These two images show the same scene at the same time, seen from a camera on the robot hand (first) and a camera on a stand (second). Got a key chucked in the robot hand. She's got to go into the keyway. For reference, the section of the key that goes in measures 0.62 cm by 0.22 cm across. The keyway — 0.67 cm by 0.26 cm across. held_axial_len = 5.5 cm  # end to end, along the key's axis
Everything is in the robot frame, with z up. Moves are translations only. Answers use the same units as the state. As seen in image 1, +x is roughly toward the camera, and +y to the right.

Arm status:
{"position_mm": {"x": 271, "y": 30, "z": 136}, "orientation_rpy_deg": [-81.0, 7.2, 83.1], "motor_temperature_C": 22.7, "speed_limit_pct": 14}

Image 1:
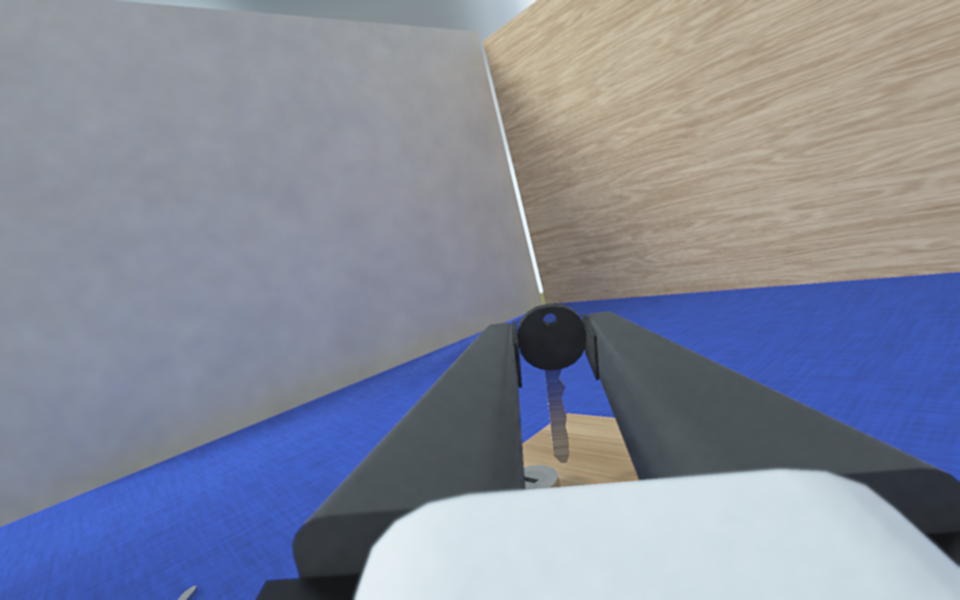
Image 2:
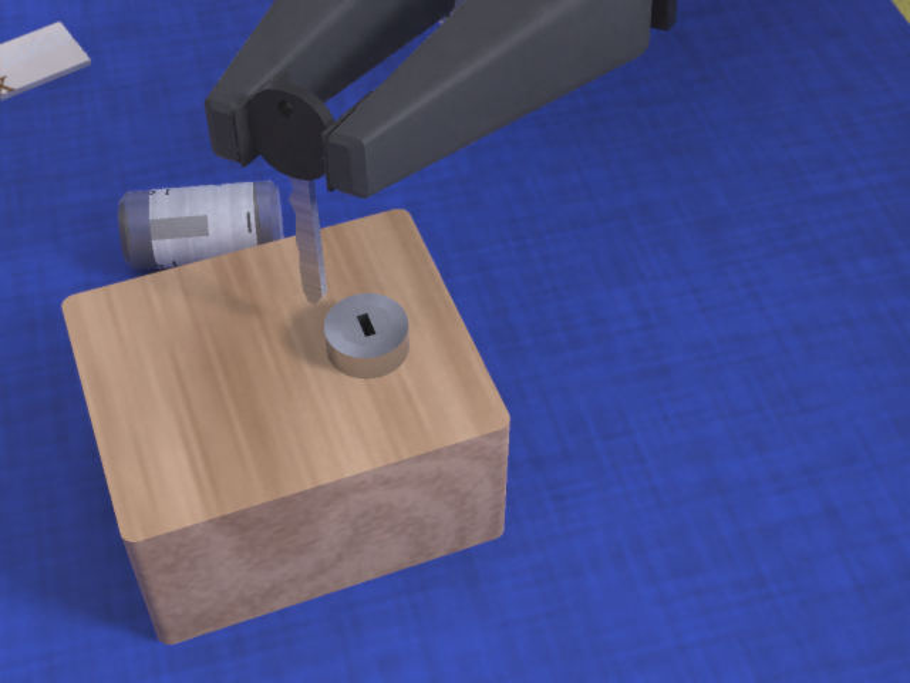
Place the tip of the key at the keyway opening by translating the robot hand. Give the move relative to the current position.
{"x": 0, "y": -13, "z": -3}
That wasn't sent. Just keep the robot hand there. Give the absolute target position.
{"x": 271, "y": 30, "z": 136}
